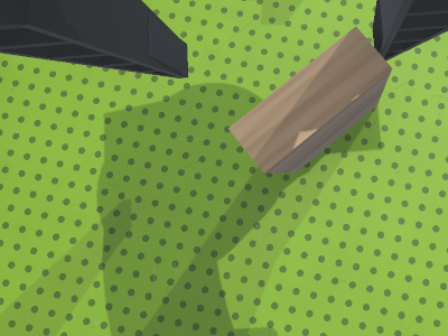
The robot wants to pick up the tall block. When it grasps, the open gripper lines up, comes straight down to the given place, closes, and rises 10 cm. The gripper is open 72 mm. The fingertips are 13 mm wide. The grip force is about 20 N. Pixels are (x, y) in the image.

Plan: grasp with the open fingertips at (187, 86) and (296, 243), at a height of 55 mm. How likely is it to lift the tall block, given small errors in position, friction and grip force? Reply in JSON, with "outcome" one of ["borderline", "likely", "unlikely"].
{"outcome": "borderline"}
